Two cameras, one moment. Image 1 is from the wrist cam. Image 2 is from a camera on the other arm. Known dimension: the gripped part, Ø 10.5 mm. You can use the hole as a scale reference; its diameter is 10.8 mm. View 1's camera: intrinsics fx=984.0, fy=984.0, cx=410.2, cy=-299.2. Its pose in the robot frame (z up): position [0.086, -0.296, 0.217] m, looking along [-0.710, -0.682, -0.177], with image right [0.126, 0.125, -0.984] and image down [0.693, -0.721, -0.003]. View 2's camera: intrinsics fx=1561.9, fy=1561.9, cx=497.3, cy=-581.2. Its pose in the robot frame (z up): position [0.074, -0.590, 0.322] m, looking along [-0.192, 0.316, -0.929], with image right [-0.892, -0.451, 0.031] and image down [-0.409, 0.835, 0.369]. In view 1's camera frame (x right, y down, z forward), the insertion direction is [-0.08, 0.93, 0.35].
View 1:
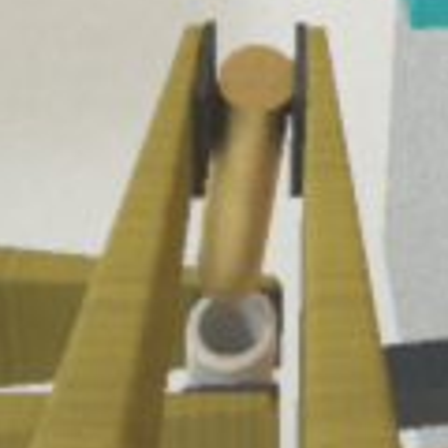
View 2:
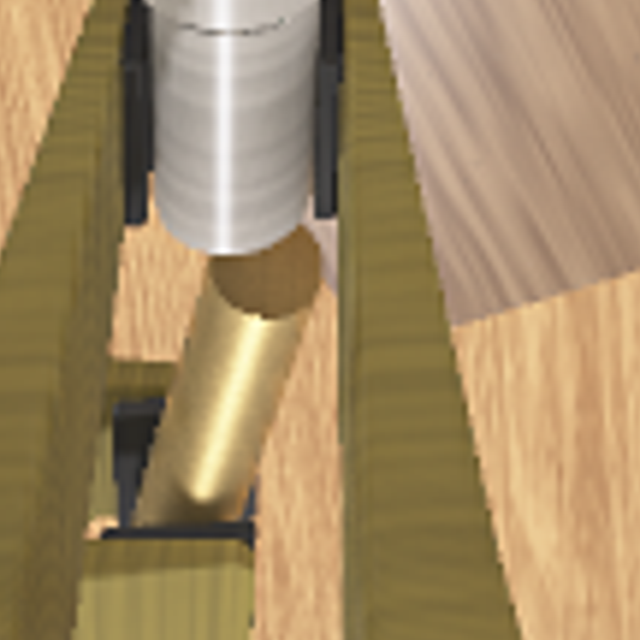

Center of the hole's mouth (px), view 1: (232, 324)
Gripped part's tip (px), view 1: (228, 269)
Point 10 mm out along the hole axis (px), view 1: (233, 278)
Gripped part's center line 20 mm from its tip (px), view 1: (239, 196)
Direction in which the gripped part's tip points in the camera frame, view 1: [-0.18, 0.84, 0.51]
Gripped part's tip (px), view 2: (267, 263)
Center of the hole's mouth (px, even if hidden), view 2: (234, 189)
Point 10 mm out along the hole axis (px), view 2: (234, 269)
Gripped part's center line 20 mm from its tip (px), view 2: (224, 396)
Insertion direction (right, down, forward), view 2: [0.07, -0.92, -0.38]
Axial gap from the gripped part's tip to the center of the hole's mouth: 8 mm
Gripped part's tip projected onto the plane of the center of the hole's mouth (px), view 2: (268, 196)
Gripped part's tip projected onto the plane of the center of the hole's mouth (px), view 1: (227, 306)

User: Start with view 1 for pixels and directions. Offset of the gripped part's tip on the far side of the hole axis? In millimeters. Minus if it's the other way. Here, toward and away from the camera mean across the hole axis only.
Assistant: 3

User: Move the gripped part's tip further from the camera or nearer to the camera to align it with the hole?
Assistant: Nearer

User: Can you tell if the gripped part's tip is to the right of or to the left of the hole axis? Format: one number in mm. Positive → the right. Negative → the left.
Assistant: -1

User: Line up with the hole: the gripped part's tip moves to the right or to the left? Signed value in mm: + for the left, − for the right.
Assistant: -1

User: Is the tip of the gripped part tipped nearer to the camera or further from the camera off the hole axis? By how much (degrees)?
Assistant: 11.3° further

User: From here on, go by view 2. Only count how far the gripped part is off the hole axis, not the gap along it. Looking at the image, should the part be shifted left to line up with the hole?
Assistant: Yes

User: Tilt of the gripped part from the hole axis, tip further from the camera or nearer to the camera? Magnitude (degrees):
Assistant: 5.0° nearer

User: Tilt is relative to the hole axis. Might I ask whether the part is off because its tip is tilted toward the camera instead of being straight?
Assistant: Yes

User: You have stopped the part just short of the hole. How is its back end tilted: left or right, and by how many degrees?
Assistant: Left, 10.9°

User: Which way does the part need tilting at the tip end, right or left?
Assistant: Left
